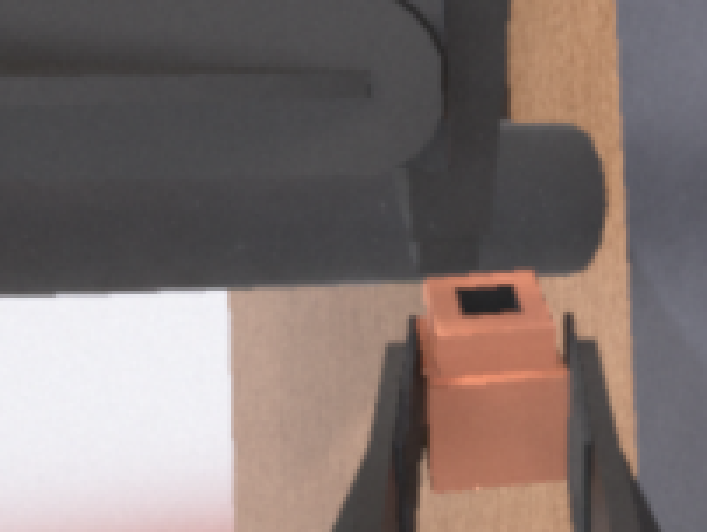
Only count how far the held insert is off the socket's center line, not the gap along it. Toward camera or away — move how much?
5.3 mm away from the camera.

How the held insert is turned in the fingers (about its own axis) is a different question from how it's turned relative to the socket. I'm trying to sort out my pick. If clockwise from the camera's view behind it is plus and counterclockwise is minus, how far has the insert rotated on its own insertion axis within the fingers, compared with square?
-22°

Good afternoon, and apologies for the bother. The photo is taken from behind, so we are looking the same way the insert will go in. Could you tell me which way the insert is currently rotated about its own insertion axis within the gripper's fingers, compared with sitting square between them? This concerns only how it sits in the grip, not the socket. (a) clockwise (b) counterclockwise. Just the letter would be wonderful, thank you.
b

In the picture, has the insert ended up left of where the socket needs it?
Yes
